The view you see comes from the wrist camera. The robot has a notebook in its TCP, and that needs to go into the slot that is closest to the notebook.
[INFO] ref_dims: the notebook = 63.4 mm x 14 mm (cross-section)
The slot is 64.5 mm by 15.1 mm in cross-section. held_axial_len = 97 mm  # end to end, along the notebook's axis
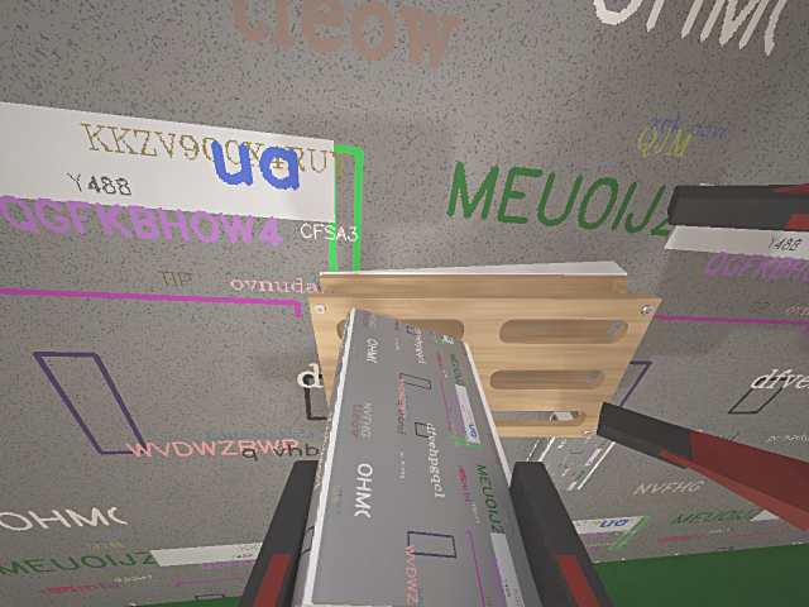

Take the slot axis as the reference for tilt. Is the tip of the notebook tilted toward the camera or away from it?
toward
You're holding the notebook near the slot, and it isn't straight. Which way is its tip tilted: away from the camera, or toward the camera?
toward
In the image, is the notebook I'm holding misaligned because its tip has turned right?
No
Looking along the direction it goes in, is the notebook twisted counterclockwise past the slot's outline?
No.
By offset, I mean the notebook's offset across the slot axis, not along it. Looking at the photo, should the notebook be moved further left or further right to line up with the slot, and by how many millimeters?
Further left, 3.6 mm
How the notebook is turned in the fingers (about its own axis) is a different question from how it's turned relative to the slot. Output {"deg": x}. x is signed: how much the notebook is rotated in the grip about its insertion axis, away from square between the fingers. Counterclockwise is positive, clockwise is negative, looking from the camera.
{"deg": -23}
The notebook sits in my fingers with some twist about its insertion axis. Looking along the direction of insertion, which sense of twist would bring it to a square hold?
Counterclockwise
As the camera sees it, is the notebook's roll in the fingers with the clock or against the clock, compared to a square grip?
with the clock
